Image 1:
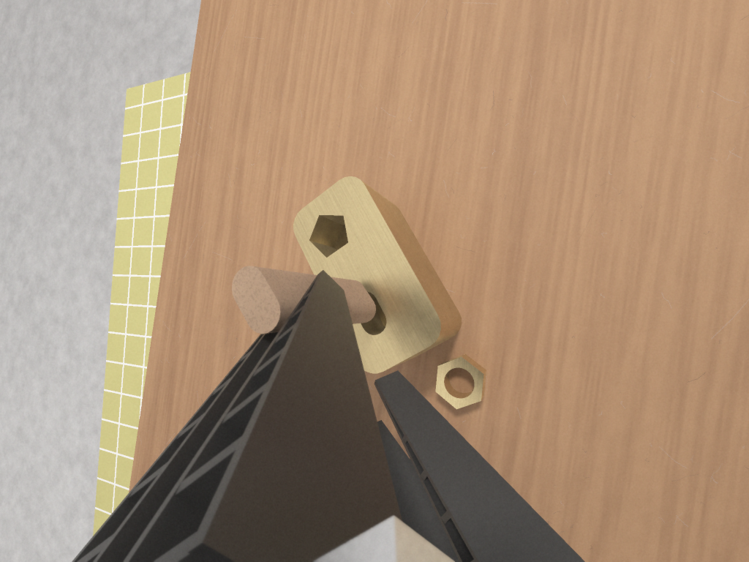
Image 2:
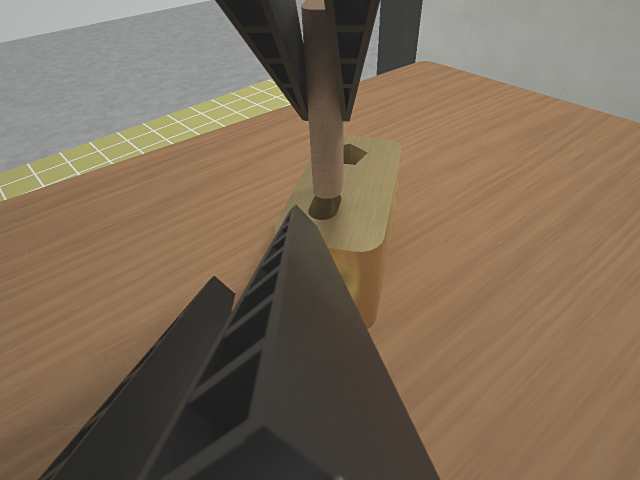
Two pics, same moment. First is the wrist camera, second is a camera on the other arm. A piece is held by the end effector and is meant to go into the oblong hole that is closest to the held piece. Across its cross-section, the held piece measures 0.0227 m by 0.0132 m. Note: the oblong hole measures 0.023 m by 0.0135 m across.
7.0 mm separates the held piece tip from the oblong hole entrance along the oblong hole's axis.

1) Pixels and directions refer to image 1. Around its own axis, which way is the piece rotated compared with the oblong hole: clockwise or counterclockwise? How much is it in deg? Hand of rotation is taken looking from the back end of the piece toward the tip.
7° counterclockwise
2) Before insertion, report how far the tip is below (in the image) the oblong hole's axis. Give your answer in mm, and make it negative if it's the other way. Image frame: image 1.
-6
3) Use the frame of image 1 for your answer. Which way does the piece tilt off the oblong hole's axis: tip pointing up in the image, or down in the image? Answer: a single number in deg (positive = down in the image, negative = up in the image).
0
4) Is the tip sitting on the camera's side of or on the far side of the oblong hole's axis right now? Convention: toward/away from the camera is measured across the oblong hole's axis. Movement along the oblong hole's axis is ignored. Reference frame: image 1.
Far side
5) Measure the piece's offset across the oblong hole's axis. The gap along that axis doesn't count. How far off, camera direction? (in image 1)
3 mm too far from the camera.
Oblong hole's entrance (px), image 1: [369, 313]
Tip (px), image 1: [358, 301]
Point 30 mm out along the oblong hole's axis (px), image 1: [341, 314]
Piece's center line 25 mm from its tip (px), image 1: [333, 300]
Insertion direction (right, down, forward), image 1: [0.39, 0.06, 0.92]
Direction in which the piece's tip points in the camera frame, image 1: [0.39, 0.06, 0.92]
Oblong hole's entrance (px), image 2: [325, 204]
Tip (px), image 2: [328, 184]
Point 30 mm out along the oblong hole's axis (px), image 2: [322, 147]
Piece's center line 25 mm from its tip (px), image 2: [327, 135]
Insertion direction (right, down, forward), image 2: [0.04, 0.74, 0.67]
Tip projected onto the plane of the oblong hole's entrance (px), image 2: [329, 196]
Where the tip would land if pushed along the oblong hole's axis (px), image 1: [364, 301]
